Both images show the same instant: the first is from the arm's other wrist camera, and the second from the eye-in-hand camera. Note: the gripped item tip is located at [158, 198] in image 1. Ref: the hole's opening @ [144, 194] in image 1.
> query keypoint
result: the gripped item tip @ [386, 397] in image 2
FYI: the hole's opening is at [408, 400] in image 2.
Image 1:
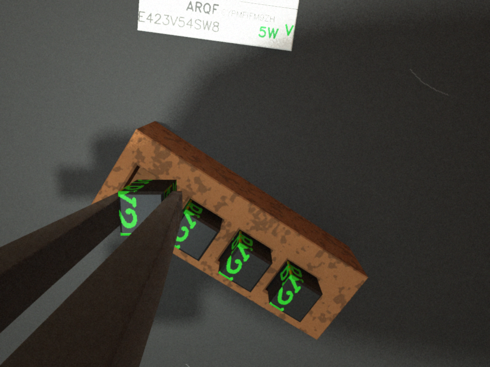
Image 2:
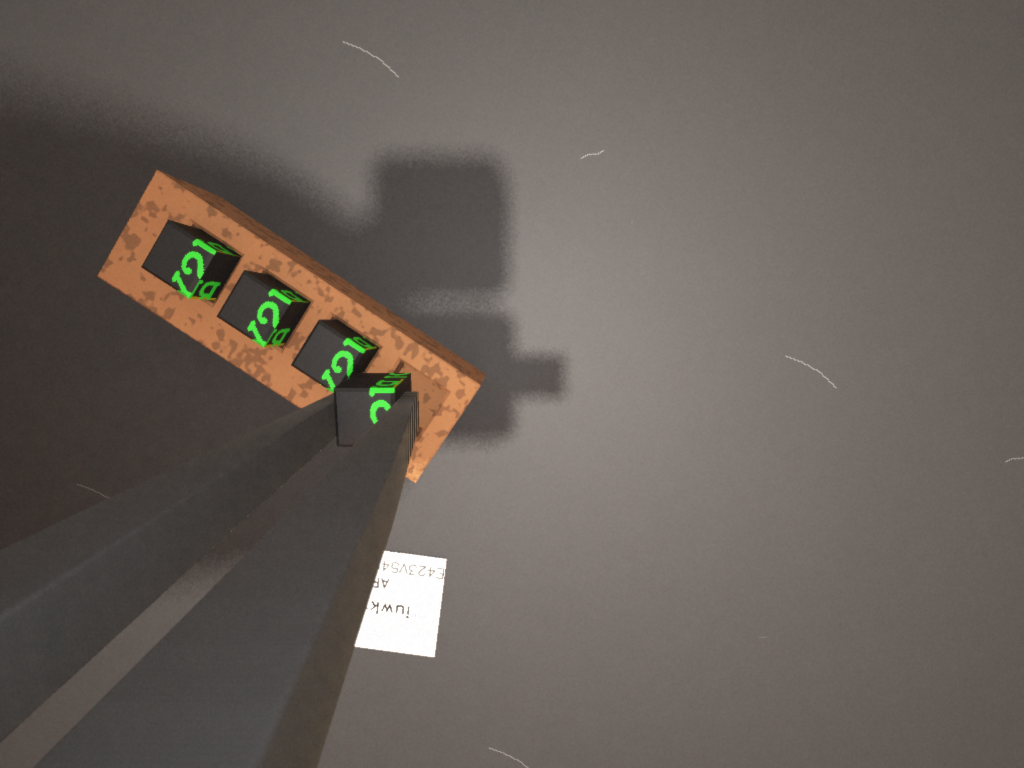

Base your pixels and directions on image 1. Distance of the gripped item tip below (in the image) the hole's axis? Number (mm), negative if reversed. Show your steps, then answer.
Tip at [158, 198], hole at [144, 194]
Gap along the axis ≈ 2.3 mm
Pushed straight in, it lands at [159, 196]
Its miss has a component of 2.4 px toward the bottom of the picture
Scale that way ≈ 2.61 px/mm
Offset = 2.4 / 2.61 = 0.9 mm
Answer: 0.9

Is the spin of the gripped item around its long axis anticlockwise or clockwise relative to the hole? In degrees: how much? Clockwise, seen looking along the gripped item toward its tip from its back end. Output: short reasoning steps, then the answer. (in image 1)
Across its tip, its midline runs from [157, 181] to [158, 215]
Matched to the hole, that would run from [167, 184] to [149, 212]
So it's rolled about 34° anticlockwise
Answer: Anticlockwise, 34 degrees

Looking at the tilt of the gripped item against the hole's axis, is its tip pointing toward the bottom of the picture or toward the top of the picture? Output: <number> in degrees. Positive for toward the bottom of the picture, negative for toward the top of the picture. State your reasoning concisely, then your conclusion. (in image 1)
Tip at [158, 198]
20 mm back along its center line: [143, 212]
If it were straight, that would be at [144, 216]
The difference has a component of 4.1 px toward the top of the picture
At about 3.03 px/mm, that's 4.1 / 3.03 = 1.4 mm
Its back end leans asin(1.4 / 20) = 4° that way, so its tip points toward the bottom of the picture
Answer: 4
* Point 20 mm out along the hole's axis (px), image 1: [128, 211]
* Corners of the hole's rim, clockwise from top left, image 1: [136, 165], [173, 188], [151, 221], [115, 199]
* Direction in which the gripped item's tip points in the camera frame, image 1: [0.01, -0.18, 0.98]
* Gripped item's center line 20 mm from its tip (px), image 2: [367, 416]
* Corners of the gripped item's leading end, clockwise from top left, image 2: [362, 375], [408, 375], [410, 420], [364, 419]
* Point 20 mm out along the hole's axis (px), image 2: [391, 412]
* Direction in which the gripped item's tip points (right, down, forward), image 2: [0.01, -0.18, 0.98]
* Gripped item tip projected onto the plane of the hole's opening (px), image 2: [388, 396]

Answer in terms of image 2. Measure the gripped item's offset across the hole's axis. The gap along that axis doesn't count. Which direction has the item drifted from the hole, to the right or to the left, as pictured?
It has drifted to the left.
